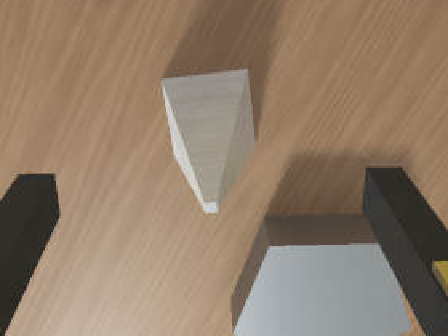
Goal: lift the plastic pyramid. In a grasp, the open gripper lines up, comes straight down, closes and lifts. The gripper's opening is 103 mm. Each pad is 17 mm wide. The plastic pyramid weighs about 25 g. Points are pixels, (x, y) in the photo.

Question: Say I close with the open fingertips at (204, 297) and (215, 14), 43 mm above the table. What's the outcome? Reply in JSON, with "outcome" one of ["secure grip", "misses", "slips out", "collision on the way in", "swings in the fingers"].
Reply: {"outcome": "secure grip"}
